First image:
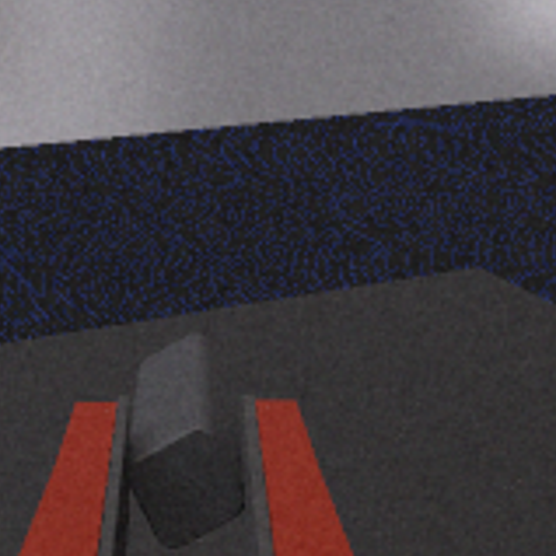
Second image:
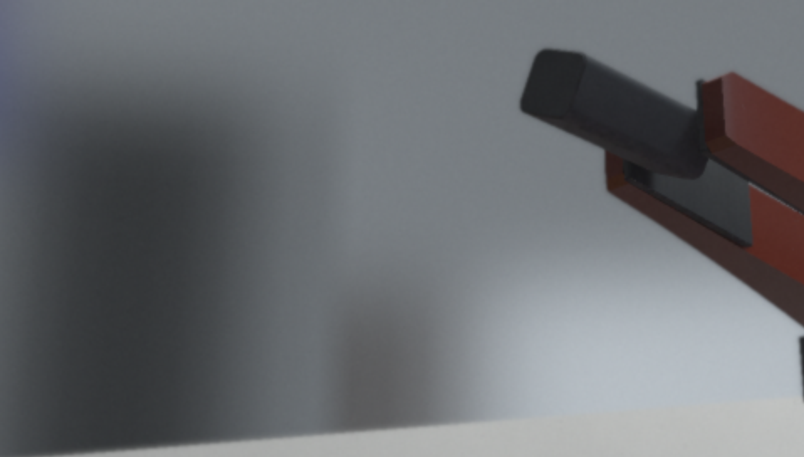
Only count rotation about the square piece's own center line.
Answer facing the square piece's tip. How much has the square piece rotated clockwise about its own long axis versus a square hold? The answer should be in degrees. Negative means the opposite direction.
28
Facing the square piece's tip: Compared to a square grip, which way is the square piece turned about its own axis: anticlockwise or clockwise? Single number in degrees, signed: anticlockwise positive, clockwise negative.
-28
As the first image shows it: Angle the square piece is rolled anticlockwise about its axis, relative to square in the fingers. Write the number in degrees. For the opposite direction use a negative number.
28
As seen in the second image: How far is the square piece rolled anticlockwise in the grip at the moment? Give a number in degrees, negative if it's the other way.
-28
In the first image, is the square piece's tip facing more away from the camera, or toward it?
Away
